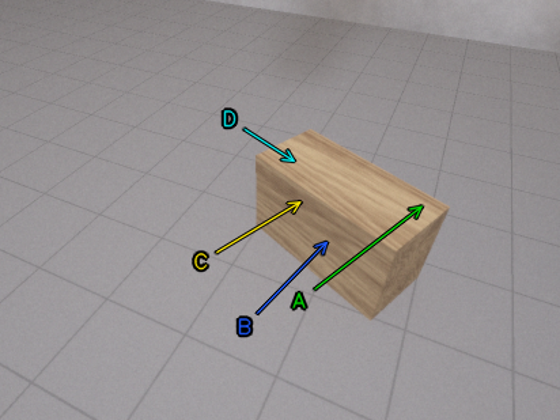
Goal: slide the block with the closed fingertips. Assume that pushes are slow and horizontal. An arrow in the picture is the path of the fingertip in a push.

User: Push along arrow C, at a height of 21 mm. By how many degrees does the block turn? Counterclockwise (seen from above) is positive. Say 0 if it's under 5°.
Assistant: -40
